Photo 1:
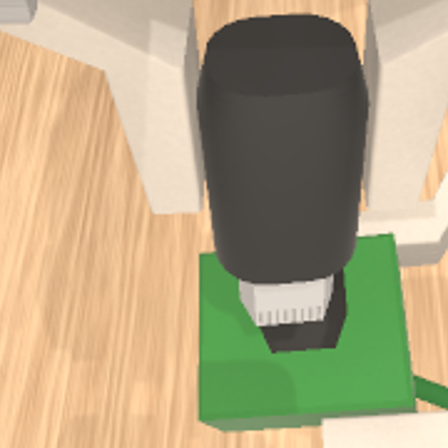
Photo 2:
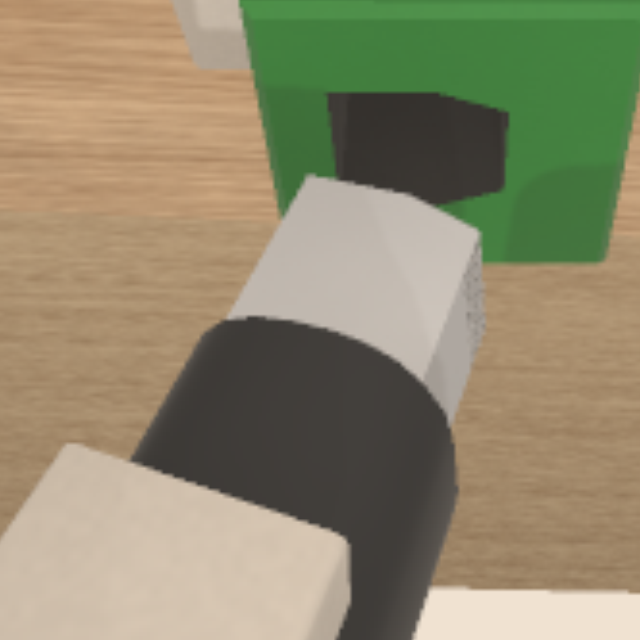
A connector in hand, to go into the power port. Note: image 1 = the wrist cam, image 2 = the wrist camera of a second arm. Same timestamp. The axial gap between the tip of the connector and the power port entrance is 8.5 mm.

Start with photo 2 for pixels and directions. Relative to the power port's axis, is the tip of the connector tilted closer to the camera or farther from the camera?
farther

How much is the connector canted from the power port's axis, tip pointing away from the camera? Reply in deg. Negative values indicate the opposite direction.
10
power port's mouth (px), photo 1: (301, 309)
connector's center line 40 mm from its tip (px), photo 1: (282, 98)
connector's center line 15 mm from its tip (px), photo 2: (319, 443)
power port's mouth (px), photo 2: (419, 152)
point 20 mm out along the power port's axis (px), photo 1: (277, 274)
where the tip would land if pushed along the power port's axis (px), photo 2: (404, 159)

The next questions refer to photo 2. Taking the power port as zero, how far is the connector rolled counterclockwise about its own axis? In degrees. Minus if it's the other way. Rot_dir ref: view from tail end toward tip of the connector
5

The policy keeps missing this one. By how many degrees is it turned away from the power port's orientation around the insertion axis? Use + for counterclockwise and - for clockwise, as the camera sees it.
5°
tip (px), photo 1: (285, 288)
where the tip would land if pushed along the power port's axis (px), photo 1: (295, 302)

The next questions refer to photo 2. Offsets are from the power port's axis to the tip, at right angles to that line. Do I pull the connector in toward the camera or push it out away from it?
Pull it in toward the camera, 1.0 mm.

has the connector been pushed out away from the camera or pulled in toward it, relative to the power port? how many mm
pushed out away from the camera, 1.0 mm

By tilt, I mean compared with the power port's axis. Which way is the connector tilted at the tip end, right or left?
Right
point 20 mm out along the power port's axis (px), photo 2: (414, 414)
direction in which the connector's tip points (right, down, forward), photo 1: [0.02, 0.72, 0.69]
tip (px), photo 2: (400, 260)

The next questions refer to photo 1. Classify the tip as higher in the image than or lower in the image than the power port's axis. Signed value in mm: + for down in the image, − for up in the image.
-1.2

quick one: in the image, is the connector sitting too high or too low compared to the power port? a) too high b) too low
a
